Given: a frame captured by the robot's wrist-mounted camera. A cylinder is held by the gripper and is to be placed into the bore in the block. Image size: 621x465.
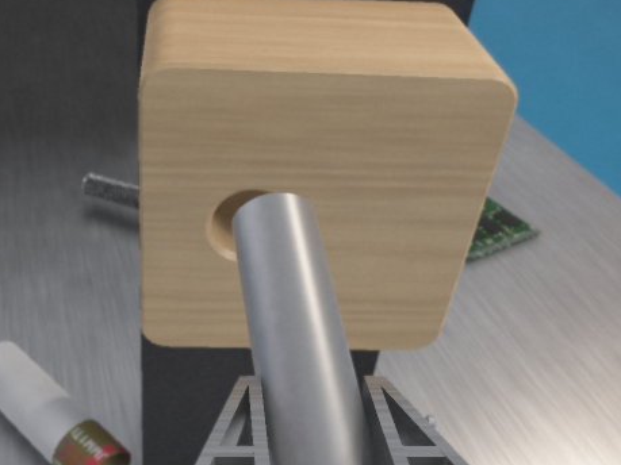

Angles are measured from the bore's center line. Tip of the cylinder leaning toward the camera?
Yes
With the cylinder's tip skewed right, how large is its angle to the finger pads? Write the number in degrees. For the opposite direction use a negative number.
-6
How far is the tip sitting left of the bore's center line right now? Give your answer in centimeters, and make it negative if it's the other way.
-0.38
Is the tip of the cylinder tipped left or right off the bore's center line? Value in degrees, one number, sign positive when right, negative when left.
-2
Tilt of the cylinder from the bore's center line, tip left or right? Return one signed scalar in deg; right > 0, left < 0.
-2
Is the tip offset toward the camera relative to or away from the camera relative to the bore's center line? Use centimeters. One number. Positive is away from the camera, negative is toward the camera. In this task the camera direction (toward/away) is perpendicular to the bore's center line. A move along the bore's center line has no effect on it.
-1.54
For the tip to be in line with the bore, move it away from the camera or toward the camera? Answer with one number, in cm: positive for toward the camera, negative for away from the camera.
-1.54
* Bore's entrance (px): [251, 227]
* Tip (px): [272, 214]
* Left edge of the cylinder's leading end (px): [237, 220]
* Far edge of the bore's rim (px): [256, 258]
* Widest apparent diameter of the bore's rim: 80 px
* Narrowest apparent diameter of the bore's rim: 64 px
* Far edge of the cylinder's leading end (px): [274, 235]
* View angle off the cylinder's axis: 54°
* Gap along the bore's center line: 1.82 cm
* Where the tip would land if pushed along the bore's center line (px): [262, 155]
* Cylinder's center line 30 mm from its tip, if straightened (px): [295, 356]
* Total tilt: 18°
